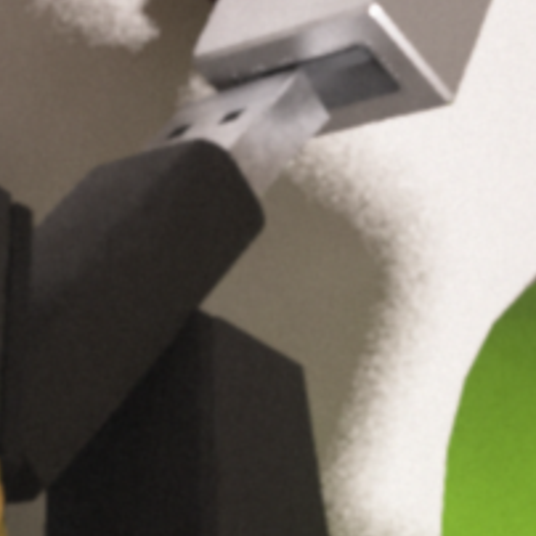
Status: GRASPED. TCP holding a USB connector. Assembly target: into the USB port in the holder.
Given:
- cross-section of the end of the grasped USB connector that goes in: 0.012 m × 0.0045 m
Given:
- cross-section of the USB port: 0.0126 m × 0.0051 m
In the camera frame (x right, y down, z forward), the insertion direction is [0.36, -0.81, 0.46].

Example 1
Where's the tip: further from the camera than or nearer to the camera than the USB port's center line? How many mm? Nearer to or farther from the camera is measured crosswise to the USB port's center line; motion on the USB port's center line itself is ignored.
4.6 mm further

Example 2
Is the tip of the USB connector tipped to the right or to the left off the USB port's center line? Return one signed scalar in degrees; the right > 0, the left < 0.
12

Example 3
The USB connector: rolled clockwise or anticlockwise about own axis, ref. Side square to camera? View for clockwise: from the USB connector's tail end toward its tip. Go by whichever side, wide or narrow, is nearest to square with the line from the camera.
Clockwise

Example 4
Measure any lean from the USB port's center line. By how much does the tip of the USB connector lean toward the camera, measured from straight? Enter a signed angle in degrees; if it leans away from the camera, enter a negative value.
-12°
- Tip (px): [256, 109]
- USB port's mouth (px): [317, 84]
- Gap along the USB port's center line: 1.0 mm
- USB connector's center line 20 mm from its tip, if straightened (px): [161, 323]
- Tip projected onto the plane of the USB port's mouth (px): [260, 99]
